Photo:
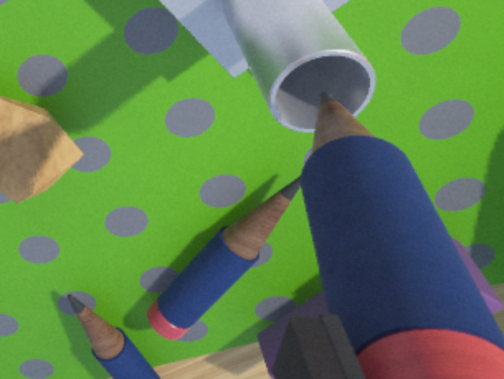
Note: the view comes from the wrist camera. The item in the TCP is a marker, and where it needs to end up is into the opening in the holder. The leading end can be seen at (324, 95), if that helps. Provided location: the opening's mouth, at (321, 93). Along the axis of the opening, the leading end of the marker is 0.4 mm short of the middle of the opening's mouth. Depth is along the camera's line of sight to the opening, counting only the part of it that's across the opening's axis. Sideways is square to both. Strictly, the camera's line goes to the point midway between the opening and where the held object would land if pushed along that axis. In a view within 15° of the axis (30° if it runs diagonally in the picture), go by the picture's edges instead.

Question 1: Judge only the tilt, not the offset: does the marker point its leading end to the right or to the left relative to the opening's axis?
Right
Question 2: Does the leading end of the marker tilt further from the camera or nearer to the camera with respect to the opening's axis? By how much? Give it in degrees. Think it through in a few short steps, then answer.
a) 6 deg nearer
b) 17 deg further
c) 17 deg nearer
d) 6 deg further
If it were straight, the marker would be seen about 41° from end-on
It's seen about 24° from end-on
Its rear end leans 41 - 24 = 17° nearer to the camera, so its leading end points further from the camera
So: b
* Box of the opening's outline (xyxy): [275, 55, 369, 128]
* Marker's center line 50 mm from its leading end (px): (364, 205)
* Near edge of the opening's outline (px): (303, 63)
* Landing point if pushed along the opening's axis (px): (323, 94)
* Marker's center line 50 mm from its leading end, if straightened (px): (422, 254)
